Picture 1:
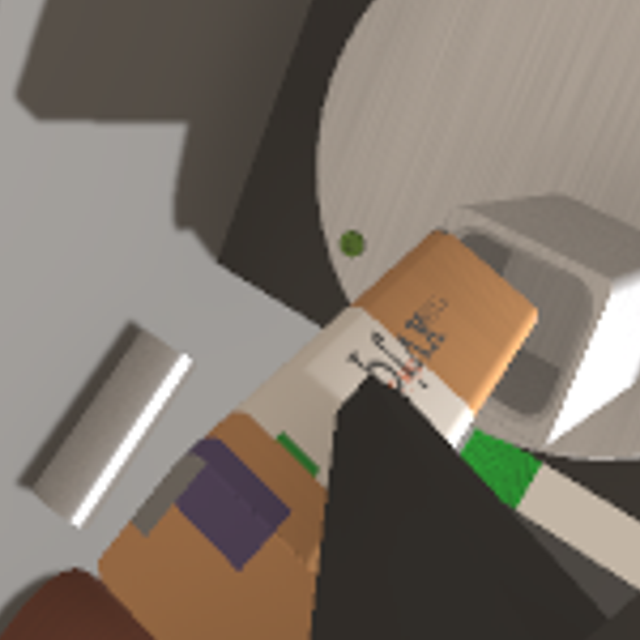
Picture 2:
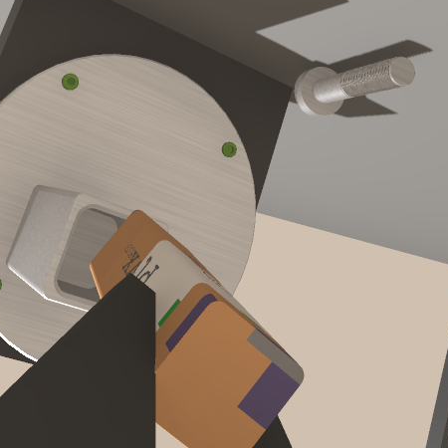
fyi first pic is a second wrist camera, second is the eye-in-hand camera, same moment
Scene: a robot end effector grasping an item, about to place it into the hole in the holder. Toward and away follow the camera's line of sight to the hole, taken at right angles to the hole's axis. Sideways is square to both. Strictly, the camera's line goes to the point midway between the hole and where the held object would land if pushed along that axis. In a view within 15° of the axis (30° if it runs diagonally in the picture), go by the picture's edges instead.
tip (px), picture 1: [451, 312]
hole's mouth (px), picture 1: [497, 323]
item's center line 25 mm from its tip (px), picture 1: [396, 375]
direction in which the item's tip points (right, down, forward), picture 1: [0.45, -0.17, 0.87]
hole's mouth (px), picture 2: [108, 259]
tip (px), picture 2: [140, 260]
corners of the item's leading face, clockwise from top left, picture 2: [136, 206], [193, 253], [144, 313], [86, 266]
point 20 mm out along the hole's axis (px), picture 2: [133, 270]
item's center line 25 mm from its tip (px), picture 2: [158, 288]
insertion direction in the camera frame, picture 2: [-0.40, 0.08, 0.91]
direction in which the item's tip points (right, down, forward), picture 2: [-0.20, -0.01, 0.98]
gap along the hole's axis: 15.8 mm
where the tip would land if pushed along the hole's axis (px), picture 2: [120, 252]
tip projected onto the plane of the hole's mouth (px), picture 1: [488, 300]
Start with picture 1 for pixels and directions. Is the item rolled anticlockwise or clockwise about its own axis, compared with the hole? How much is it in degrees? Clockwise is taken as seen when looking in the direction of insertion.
19 degrees clockwise
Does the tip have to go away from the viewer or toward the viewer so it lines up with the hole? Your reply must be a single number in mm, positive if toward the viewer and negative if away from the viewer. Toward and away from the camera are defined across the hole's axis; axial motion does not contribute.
0.1
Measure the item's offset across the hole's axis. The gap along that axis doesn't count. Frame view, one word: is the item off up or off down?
up
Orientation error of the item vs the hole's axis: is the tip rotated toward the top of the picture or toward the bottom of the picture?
up
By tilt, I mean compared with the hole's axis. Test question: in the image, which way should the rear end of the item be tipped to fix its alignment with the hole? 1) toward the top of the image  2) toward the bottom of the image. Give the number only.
1
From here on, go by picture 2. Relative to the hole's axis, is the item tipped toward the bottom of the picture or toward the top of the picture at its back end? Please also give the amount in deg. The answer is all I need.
10 degrees down
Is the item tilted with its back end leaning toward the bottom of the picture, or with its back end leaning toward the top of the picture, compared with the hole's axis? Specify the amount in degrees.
10 degrees down
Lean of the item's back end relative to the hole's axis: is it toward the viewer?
yes
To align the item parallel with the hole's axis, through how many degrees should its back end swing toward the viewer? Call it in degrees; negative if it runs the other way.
-9
